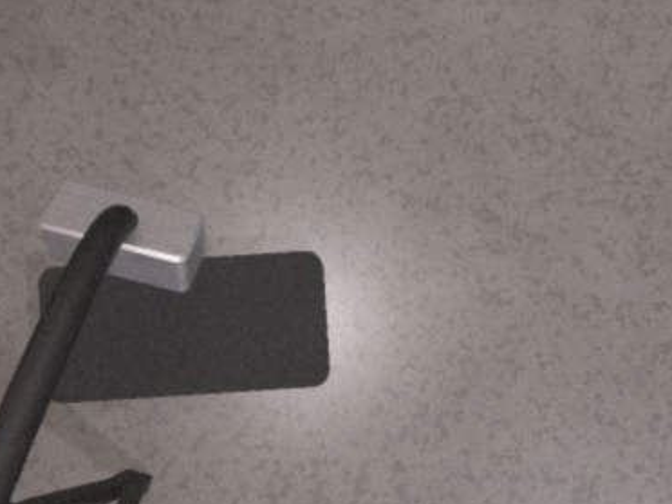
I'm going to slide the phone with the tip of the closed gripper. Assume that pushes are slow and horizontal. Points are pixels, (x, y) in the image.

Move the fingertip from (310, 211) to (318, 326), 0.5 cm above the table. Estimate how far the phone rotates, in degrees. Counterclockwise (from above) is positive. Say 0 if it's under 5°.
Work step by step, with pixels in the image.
In the image, it goes mostly down.
The center of mass is at (185, 326).
The push's line passes right of the center of mass.
Pushing down, right of the center of mass, turns it clockwise.
Answer: -22
